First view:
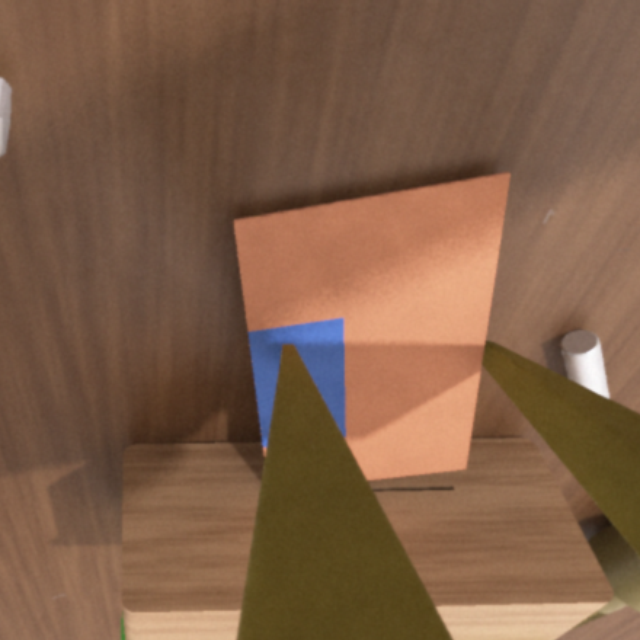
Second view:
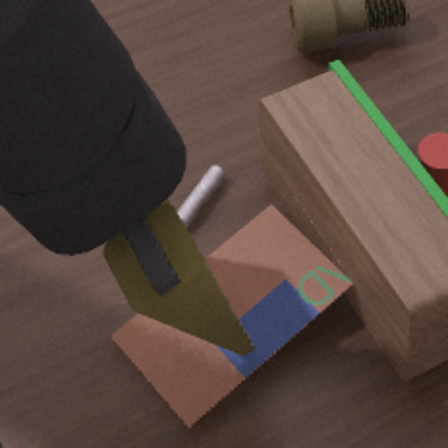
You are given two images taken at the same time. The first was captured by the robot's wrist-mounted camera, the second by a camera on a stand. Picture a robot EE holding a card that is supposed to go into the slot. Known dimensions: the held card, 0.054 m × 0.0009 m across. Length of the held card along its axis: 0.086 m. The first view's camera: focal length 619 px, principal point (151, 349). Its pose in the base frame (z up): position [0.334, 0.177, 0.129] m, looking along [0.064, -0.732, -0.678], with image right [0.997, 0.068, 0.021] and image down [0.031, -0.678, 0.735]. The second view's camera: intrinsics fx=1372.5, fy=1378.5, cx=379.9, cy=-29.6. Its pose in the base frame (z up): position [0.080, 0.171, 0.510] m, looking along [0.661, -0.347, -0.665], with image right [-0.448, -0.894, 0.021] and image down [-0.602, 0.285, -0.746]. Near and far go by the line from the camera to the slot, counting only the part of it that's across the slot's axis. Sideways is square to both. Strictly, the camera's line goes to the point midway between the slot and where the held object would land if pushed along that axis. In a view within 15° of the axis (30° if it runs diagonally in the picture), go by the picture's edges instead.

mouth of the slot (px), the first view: (360, 489)
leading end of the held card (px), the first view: (365, 479)
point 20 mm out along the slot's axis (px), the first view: (378, 451)
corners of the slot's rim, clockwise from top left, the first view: (269, 489), (449, 486), (450, 490), (270, 493)
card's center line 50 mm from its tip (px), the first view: (366, 339)
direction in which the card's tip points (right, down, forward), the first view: [0.20, 0.78, 0.59]
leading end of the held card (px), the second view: (311, 243)
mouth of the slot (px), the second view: (323, 237)
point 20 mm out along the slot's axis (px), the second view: (281, 257)
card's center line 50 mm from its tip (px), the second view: (219, 321)
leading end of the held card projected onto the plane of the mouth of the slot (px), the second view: (323, 237)
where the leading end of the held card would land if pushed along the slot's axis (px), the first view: (360, 489)

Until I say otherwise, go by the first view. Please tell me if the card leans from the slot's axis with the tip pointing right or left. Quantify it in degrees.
right, 15°

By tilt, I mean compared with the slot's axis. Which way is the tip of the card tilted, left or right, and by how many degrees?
Right, 15 degrees

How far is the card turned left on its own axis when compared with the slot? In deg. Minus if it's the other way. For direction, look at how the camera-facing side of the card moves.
+1

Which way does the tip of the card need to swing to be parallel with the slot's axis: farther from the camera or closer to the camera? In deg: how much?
farther, 2°

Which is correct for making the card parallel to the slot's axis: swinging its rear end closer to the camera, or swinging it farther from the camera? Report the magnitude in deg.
closer, 2°
